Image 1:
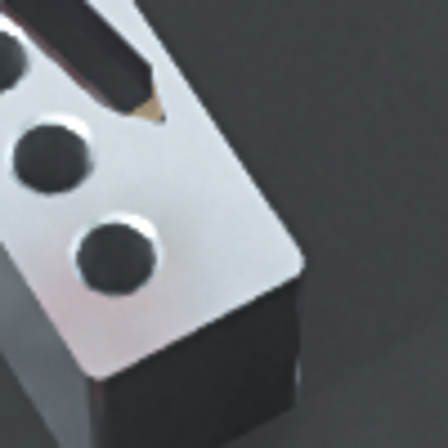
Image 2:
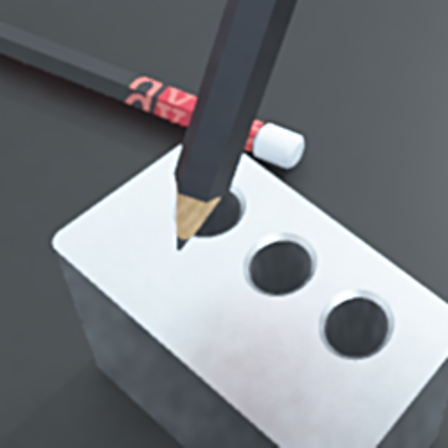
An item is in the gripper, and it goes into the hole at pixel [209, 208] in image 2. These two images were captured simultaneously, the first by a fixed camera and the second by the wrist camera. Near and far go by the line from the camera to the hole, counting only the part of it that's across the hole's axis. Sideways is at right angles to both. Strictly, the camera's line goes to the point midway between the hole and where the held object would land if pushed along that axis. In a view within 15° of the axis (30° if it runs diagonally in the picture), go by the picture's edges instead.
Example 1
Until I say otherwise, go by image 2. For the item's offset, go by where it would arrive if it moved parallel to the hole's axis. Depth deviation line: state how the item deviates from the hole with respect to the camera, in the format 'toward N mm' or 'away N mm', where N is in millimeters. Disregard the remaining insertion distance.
toward 15 mm
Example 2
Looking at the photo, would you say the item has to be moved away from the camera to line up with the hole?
Yes
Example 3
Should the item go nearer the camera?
No
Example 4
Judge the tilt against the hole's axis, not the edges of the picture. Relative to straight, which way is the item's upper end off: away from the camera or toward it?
Its upper end is off away from the camera.
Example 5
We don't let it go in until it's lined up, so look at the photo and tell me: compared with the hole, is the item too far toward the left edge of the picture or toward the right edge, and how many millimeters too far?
Toward the left edge, 6 mm
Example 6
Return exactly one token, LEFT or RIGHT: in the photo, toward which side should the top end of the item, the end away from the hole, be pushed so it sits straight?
LEFT
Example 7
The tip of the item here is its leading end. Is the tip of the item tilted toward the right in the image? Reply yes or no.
no
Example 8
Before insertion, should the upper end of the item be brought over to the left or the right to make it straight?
left
